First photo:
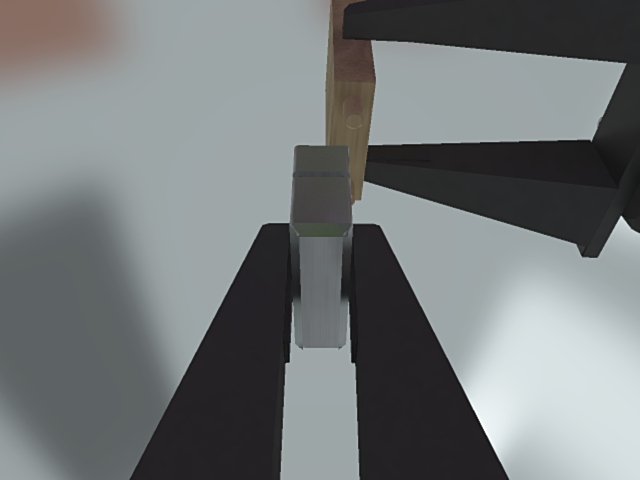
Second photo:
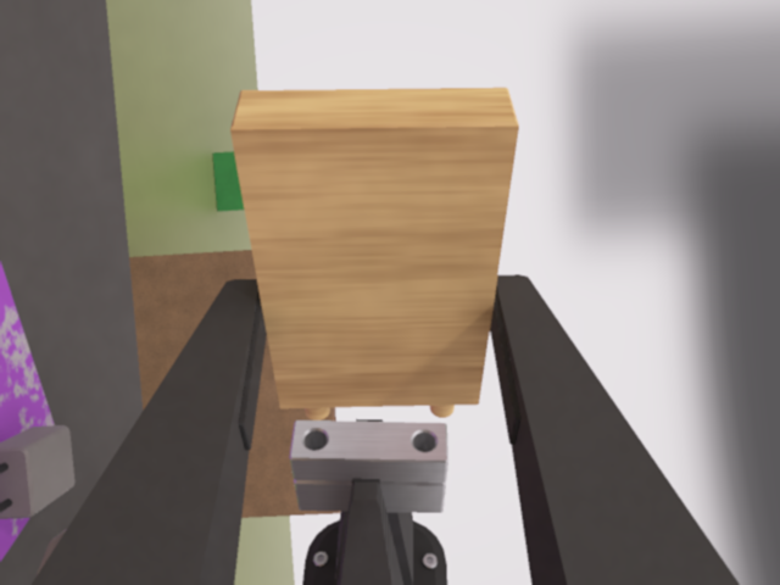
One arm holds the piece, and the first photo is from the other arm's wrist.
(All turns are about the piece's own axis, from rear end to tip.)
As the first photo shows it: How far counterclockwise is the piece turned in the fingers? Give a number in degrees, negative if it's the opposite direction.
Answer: 0
